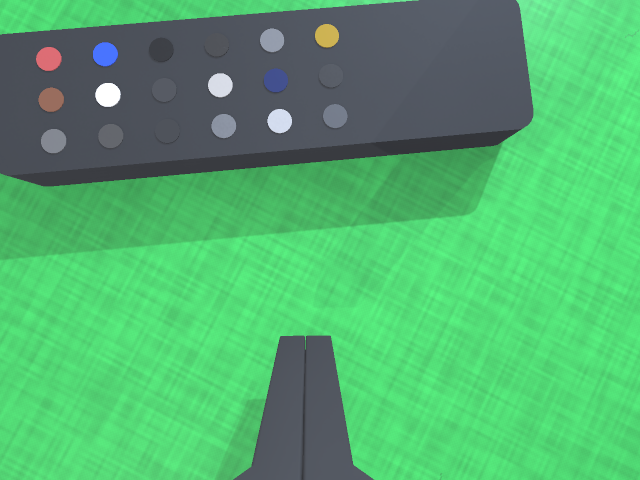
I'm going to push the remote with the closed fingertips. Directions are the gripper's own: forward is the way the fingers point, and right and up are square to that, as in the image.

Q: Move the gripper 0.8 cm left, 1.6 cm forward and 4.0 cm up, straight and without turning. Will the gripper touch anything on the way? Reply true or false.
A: false
